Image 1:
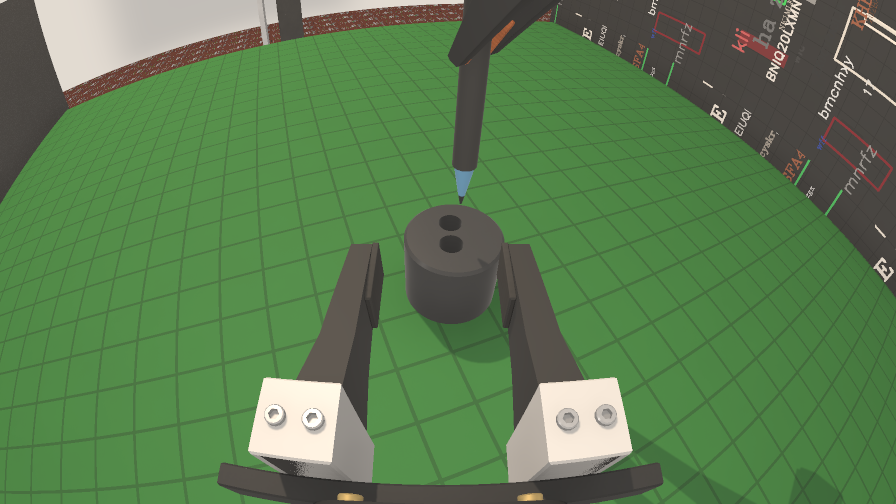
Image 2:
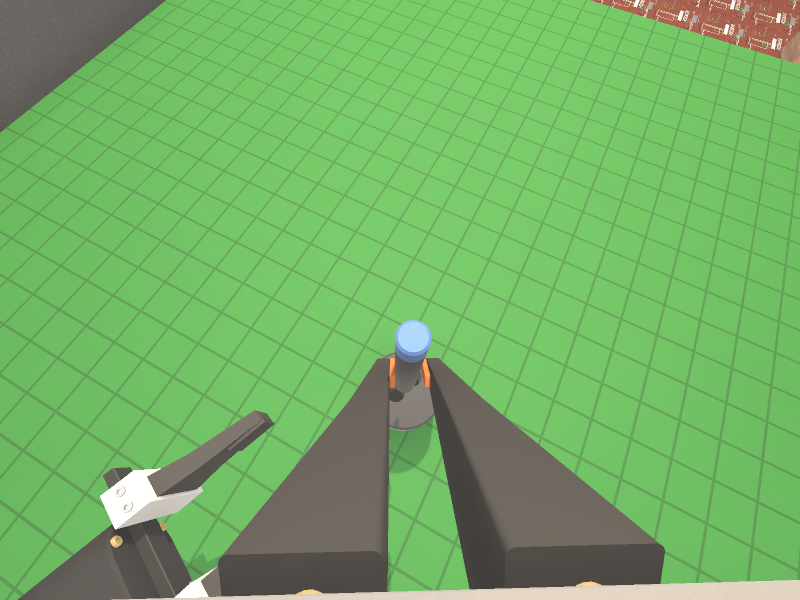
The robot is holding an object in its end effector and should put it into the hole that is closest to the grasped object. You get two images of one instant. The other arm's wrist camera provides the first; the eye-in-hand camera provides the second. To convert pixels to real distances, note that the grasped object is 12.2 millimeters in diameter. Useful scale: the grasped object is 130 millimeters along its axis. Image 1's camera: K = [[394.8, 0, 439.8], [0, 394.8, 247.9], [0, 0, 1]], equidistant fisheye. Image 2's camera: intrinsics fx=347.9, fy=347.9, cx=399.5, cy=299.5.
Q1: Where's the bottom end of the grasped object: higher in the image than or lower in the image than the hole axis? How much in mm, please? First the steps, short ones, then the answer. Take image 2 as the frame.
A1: Leading end at (403, 387), hole at (395, 392)
Gap along the axis ≈ 26.2 mm
Pushed straight in, it lands at (402, 392)
Its miss has a component of 0.3 px toward the top of the picture
Scale that way ≈ 1.38 px/mm
Offset = 0.3 / 1.38 = 0.2 mm
So: higher, 0.2 mm
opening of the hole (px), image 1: (451, 243)
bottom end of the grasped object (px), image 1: (460, 203)
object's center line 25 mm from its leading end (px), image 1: (464, 163)
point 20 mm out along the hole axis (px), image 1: (453, 217)
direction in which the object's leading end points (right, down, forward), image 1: [-0.04, 0.69, 0.73]
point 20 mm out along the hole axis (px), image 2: (395, 389)
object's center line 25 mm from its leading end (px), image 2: (404, 382)
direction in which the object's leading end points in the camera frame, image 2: [-0.01, 0.36, 0.93]
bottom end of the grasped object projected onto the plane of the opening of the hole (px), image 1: (457, 238)
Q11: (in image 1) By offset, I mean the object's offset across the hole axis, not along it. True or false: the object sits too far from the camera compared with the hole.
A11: True
